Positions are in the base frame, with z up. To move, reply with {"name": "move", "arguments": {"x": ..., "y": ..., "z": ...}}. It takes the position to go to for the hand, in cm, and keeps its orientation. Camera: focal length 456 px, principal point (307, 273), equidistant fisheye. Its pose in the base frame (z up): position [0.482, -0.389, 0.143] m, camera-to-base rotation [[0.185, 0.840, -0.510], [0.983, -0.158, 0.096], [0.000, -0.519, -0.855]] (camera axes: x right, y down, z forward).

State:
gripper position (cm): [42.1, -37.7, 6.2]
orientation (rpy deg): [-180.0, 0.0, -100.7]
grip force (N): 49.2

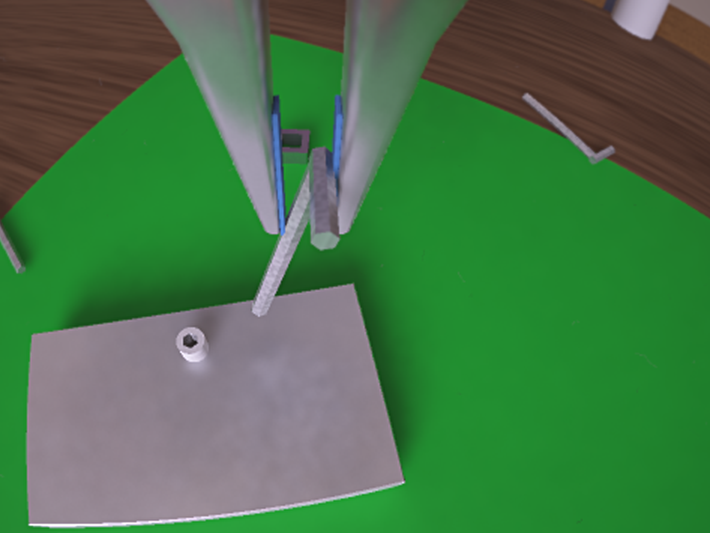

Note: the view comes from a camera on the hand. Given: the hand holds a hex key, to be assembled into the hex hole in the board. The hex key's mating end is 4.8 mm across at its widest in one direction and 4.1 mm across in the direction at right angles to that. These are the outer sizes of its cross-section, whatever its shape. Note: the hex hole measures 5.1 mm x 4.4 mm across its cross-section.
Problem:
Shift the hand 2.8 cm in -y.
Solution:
{"name": "move", "arguments": {"x": 42.1, "y": -40.5, "z": 6.2}}

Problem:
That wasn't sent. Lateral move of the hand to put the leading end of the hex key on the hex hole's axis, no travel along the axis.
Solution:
{"name": "move", "arguments": {"x": 42.3, "y": -39.9, "z": 6.2}}

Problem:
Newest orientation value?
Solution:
[-180.0, 0.0, -100.7]
